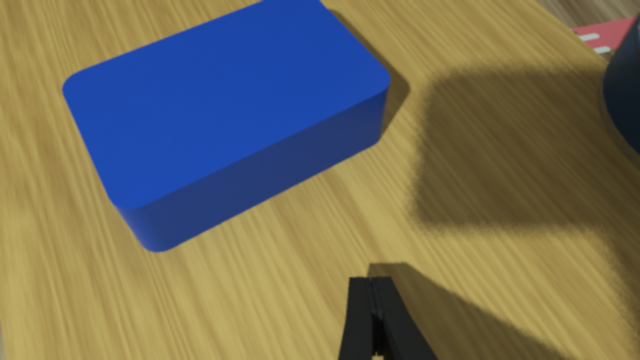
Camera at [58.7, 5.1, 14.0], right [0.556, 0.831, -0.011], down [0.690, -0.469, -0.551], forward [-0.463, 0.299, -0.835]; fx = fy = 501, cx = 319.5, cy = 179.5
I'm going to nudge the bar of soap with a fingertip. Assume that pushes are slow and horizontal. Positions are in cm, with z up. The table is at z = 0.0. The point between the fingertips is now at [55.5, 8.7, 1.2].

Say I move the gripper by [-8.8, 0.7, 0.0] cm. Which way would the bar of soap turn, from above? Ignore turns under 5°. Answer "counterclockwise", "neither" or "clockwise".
counterclockwise
